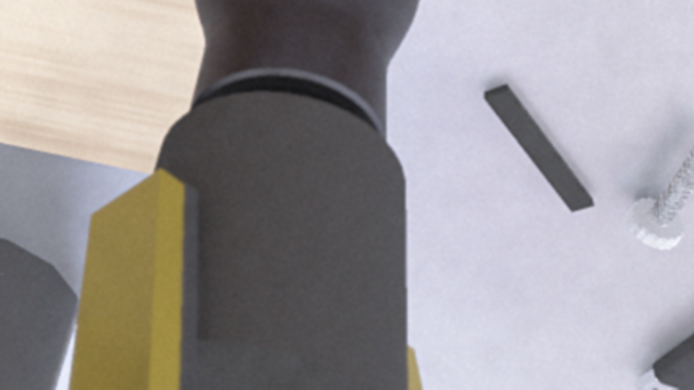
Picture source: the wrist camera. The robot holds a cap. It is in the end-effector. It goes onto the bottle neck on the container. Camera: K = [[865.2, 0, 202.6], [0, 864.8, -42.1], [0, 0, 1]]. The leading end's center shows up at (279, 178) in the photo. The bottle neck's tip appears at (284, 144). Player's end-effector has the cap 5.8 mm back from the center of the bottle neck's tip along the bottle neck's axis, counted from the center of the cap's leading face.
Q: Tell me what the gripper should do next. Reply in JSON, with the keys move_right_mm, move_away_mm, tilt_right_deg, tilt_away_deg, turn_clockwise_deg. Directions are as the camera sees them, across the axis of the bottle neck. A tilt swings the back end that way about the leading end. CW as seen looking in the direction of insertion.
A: {"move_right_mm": 0.0, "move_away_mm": 0.0, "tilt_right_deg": 0, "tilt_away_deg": 0, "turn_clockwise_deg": 0}
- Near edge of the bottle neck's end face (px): (292, 75)
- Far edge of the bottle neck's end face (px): (276, 204)
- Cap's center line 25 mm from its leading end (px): (254, 362)
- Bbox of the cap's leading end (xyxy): [159, 90, 405, 253]
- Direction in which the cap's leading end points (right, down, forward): [0.18, -0.60, 0.78]
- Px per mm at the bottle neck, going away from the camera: 4.9
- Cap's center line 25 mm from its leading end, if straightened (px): (256, 362)
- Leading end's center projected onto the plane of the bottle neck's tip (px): (283, 144)
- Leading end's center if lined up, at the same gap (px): (279, 178)
